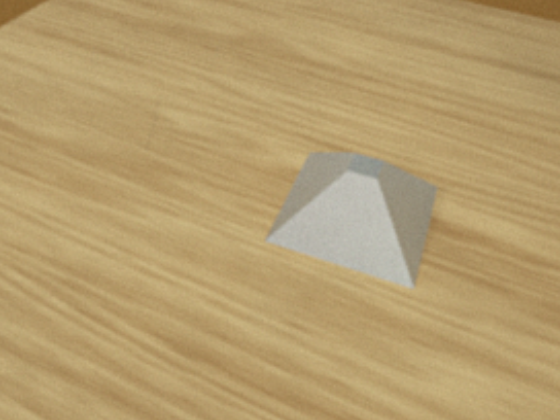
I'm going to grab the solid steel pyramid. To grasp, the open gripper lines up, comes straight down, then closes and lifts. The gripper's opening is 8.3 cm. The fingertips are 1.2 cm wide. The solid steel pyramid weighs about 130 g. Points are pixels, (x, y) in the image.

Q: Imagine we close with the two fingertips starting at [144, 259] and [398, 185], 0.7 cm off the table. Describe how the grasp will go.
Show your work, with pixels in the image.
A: Way in: a finger hits the solid steel pyramid at [402, 171].
Answer: A finger hits the solid steel pyramid on the way in.
